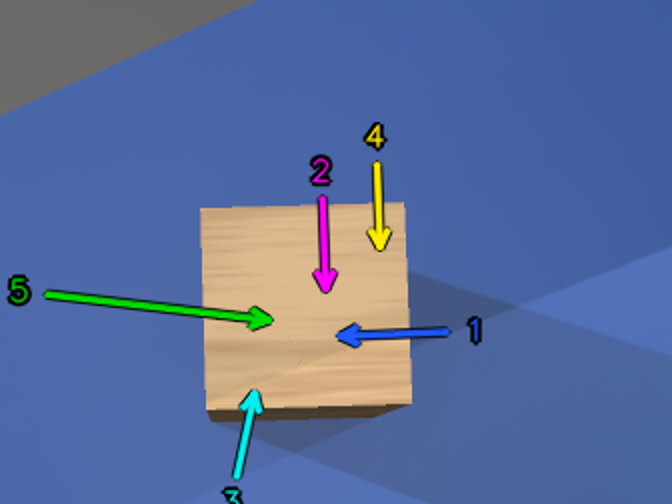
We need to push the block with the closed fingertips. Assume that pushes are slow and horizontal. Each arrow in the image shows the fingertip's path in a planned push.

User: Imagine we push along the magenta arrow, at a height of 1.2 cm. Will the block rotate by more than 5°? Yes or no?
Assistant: Yes
